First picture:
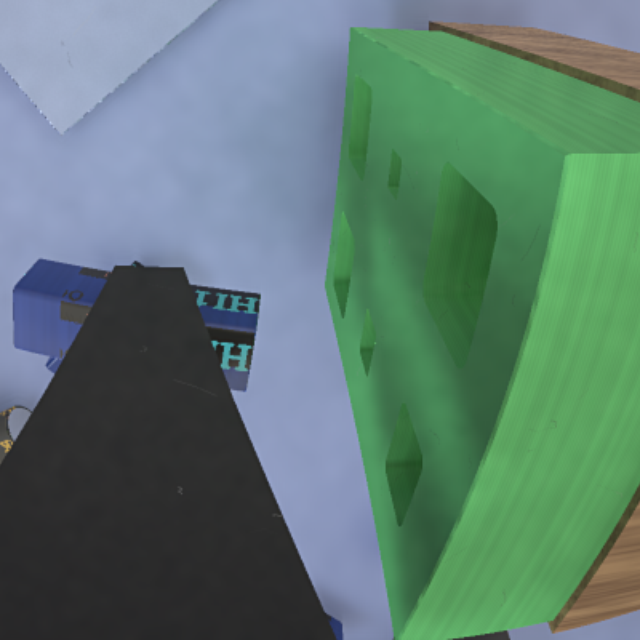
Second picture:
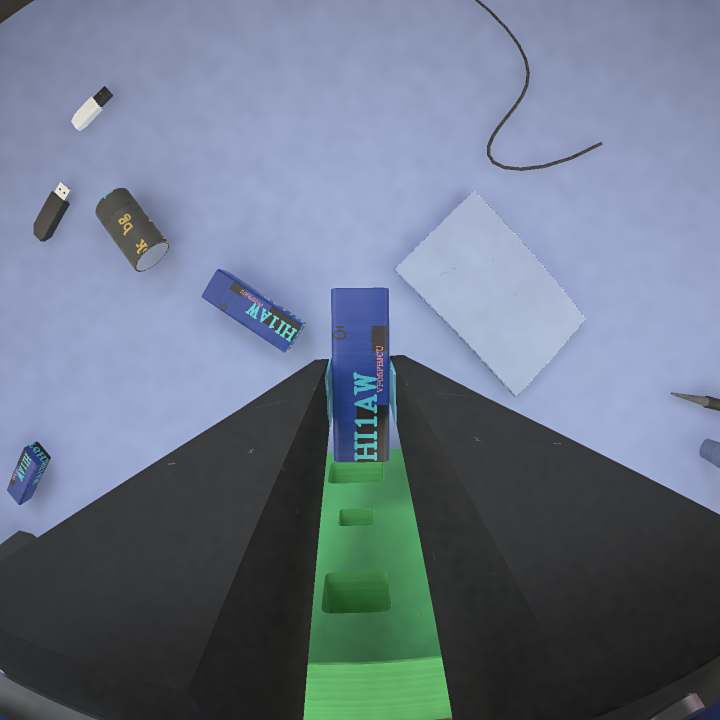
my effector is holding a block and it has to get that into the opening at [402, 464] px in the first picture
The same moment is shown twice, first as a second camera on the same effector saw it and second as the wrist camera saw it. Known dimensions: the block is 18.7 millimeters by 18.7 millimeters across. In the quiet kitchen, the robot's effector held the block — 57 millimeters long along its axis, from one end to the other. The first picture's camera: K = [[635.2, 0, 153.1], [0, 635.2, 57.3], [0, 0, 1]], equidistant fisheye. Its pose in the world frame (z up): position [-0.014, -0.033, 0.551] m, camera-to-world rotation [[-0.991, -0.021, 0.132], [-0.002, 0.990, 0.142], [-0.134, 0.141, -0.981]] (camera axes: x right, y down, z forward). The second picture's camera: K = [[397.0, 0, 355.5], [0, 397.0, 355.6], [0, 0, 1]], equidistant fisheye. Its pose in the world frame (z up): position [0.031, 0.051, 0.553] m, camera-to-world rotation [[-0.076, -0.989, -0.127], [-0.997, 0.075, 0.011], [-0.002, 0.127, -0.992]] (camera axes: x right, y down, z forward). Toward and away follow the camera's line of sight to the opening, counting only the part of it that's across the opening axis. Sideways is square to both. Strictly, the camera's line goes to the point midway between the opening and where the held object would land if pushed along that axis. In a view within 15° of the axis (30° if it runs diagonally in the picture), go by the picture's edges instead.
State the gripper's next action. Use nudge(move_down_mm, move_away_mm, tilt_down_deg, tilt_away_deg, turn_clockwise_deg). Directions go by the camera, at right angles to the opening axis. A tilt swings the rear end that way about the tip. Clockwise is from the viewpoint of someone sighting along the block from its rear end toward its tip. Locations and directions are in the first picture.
nudge(26.9, -28.5, 5, -2, 0)
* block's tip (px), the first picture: (253, 342)
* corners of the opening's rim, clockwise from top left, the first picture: (403, 397), (424, 462), (399, 531), (384, 465)
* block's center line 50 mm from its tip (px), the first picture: (53, 308)
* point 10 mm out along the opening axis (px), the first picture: (352, 466)
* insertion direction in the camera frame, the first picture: [0.99, 0.04, -0.13]
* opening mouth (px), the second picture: (356, 590)
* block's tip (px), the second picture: (361, 454)
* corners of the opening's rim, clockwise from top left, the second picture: (325, 572), (387, 569), (391, 611), (320, 613)
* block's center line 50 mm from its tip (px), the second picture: (360, 311)
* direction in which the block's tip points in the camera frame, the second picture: [0.01, 1.00, 0.05]
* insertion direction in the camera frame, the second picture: [0.05, 0.99, 0.13]
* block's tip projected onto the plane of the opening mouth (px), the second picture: (365, 524)
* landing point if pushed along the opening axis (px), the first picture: (373, 344)
